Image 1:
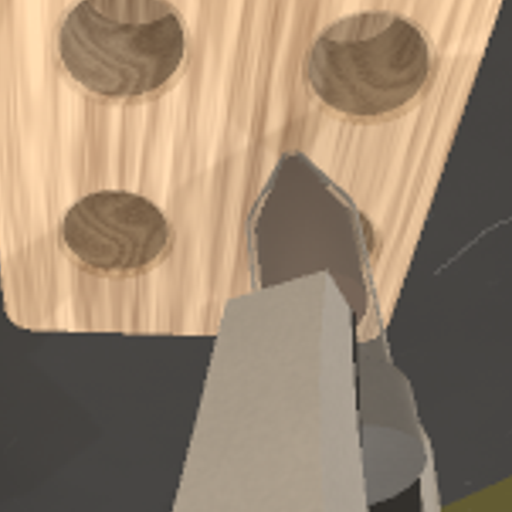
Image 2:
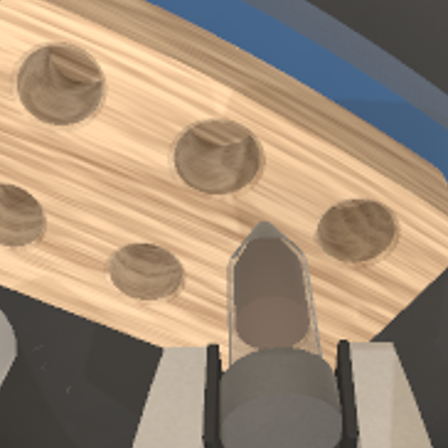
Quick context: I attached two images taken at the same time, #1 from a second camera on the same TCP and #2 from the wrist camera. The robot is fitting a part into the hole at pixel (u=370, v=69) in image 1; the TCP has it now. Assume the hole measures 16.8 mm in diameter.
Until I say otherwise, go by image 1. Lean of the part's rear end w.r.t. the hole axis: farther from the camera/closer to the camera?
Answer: farther
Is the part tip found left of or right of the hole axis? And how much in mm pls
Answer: 13.0 mm left
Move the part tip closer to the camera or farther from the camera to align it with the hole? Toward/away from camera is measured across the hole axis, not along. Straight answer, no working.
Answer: closer
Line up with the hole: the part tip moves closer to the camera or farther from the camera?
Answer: closer
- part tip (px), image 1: (292, 160)
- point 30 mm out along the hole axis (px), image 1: (406, 208)
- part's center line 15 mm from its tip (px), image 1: (303, 231)
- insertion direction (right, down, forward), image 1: [-0.12, -0.81, 0.58]
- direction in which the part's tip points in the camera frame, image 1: [-0.15, -0.82, 0.54]
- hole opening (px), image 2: (216, 161)
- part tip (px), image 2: (264, 228)
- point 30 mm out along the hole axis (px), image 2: (204, 256)
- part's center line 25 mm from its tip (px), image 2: (271, 309)
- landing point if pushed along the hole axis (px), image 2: (264, 225)
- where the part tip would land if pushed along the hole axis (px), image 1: (291, 155)
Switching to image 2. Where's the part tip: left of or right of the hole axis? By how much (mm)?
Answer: 10.3 mm right
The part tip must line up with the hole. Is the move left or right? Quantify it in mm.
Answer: 10.3 mm left
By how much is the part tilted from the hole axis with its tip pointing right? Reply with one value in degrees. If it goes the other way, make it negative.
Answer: -3
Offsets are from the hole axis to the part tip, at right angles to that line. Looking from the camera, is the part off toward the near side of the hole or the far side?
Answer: Far side
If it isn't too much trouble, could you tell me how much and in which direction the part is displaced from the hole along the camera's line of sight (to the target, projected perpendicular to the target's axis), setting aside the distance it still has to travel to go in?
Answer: 14.7 mm away from the camera
